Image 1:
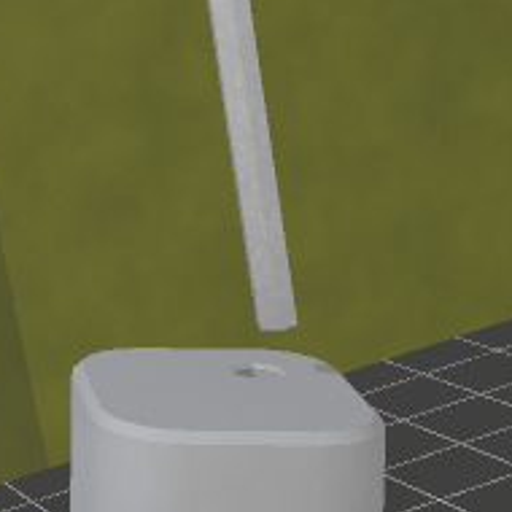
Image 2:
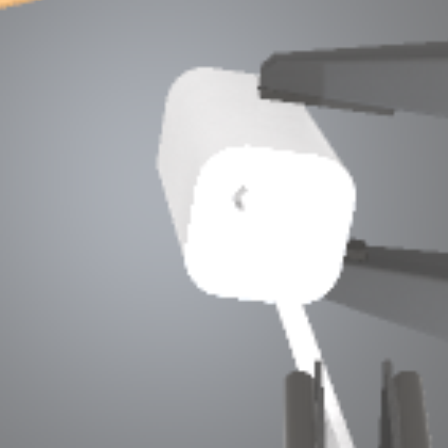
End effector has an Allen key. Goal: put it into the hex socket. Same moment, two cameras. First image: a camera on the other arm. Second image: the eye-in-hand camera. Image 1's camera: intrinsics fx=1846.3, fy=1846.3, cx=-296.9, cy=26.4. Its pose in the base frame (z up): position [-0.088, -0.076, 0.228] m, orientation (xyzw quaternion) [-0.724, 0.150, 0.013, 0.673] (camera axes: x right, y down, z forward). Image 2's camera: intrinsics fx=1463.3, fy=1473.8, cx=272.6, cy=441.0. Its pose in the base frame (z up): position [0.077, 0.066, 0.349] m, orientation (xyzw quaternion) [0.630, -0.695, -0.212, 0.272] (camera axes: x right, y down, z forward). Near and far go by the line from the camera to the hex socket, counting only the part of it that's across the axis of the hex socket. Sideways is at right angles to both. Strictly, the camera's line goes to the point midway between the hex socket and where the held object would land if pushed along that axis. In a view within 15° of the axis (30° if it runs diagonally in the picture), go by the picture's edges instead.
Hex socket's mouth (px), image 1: (258, 370)
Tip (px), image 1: (277, 325)
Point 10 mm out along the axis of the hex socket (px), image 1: (261, 246)
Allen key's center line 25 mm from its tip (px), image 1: (230, 17)
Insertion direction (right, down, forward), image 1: [0.01, 0.99, 0.11]
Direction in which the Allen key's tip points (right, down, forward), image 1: [0.19, 0.97, 0.17]
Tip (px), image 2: (252, 198)
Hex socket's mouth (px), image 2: (246, 199)
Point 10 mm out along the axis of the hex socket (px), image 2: (257, 224)
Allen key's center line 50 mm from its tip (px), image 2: (334, 433)
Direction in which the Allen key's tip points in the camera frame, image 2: [-0.18, -0.62, 0.76]
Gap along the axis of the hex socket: 3.7 mm
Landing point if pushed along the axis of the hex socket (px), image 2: (248, 189)
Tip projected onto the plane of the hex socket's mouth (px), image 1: (275, 371)

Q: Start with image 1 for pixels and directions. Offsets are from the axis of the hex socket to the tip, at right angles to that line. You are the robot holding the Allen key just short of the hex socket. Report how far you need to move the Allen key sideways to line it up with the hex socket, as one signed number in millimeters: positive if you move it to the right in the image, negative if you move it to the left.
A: -1.4 mm

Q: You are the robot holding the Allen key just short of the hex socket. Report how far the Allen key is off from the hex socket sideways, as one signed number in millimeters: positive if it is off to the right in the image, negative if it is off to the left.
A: +1.4 mm

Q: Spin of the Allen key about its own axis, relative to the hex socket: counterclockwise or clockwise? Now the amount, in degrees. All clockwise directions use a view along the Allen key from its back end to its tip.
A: Can't tell exactly from this view: somewhere between 15.0 degrees clockwise and 14.0 degrees counterclockwise. A closer look or another angle would help.

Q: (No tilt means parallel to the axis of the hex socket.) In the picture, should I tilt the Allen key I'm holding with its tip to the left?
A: Yes

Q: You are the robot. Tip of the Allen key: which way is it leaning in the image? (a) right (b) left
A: a

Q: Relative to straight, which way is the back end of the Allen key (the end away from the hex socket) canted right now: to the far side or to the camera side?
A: Camera side

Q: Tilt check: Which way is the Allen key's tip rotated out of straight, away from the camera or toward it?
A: The tip is rotated 6.1° away from the camera.
